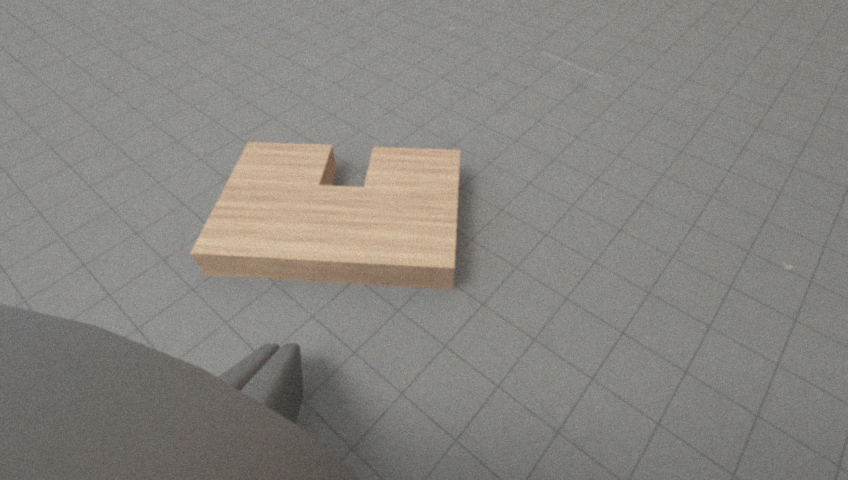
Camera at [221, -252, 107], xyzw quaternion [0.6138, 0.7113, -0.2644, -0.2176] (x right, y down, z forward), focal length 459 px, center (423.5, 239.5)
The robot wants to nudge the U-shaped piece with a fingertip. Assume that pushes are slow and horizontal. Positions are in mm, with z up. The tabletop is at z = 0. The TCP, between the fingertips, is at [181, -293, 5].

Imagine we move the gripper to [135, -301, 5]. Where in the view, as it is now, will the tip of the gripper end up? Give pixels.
[311, 223]

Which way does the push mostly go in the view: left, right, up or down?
up

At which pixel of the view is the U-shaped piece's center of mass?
[339, 211]

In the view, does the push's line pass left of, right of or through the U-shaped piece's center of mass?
Left of it

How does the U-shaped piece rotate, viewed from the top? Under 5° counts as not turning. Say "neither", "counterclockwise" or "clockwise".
clockwise

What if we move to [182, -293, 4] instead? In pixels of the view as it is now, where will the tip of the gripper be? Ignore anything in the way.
[282, 377]

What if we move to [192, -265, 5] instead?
[388, 436]
